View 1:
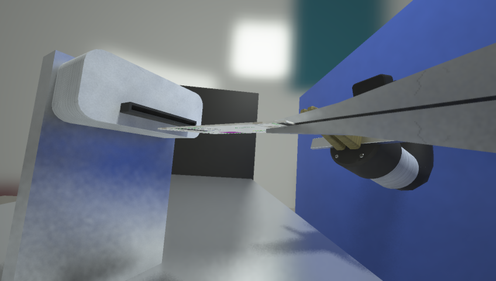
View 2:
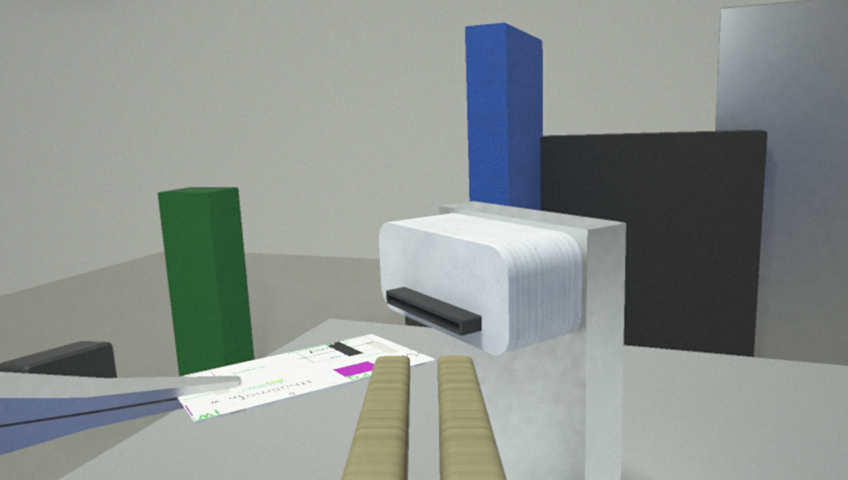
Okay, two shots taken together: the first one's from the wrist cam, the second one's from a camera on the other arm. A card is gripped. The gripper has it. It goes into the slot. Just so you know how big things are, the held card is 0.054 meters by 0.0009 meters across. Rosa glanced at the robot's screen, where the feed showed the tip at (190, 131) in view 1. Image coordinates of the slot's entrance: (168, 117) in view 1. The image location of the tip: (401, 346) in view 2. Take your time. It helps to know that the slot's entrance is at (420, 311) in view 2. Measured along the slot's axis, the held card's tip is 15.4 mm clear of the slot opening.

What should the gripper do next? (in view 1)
Tilt the card's tail end 2° away from the viewer, pivoting on its tip. Roll it 6° clockwise, as seen from its tail end. Move the card 11.6 mm toward the top of the picture and 6.0 mm toward the viewer. Then guide it straight in.
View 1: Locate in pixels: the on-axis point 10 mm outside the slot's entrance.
(177, 116)
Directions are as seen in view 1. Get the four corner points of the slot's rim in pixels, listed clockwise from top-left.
(131, 104), (195, 122), (194, 126), (131, 109)
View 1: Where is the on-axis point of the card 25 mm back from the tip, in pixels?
(215, 130)
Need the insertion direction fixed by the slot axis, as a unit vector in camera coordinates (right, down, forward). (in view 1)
[-0.87, -0.01, 0.49]
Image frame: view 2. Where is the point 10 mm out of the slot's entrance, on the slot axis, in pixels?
(400, 315)
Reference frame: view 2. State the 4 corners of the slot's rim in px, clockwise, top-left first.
(387, 294), (459, 323), (459, 331), (387, 300)
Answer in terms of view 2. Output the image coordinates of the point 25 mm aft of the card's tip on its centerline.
(344, 360)
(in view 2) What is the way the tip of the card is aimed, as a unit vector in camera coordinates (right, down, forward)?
[0.86, -0.13, 0.50]
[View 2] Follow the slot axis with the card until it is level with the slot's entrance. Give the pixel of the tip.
(432, 338)
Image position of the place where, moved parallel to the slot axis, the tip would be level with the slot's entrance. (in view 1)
(176, 131)
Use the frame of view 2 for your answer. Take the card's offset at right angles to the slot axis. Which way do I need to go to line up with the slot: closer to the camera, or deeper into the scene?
Deeper into the scene.
